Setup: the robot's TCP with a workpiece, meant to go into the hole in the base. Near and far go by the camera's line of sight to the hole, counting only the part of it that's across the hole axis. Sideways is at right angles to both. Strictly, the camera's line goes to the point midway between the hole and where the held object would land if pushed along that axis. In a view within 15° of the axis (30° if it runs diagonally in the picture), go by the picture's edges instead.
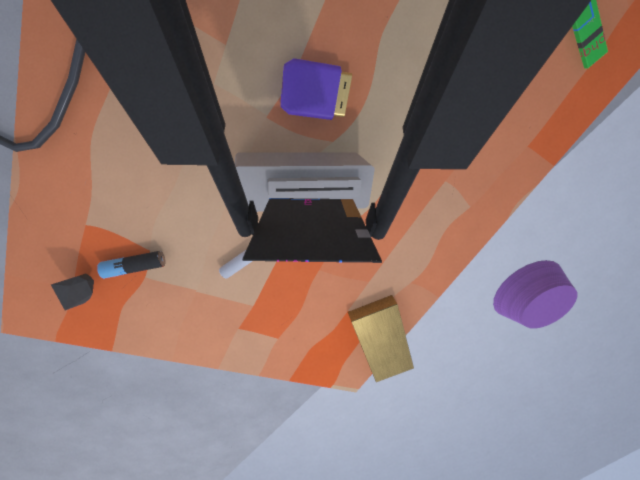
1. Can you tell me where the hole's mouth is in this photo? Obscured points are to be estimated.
(315, 189)
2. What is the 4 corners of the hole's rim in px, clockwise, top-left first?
(276, 188), (353, 187), (352, 189), (276, 191)
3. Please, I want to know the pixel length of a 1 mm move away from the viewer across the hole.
1.3
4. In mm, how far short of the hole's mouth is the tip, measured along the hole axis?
17.2 mm
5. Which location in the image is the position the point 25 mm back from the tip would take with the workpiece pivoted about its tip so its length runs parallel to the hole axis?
(318, 215)
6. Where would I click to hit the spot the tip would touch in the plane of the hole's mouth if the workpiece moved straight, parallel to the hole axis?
(306, 189)
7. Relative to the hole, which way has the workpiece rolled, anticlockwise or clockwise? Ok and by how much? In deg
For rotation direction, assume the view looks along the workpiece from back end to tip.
Anticlockwise, 1.1°
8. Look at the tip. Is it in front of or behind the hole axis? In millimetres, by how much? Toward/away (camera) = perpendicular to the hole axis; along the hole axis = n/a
In front, 2.9 mm
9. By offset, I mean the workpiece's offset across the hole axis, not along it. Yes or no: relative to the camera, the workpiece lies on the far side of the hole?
No
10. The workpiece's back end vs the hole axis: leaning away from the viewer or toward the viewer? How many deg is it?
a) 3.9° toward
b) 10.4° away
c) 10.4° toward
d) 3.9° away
c
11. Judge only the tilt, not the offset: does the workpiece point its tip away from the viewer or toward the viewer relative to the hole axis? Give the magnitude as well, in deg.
Away, 10.4°
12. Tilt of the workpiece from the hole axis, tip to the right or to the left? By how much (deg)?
Right, 6.0°
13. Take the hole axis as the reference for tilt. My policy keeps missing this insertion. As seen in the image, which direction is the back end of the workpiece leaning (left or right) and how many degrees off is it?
Left, 6.0 degrees
